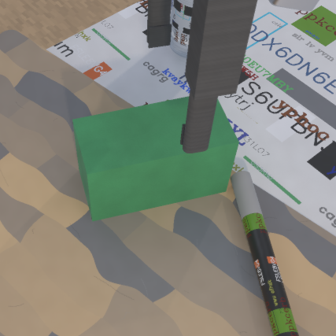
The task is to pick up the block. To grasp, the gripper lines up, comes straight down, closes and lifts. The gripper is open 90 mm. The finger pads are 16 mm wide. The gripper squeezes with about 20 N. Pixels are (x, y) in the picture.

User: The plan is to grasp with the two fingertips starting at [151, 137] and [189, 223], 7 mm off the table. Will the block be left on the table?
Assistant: No
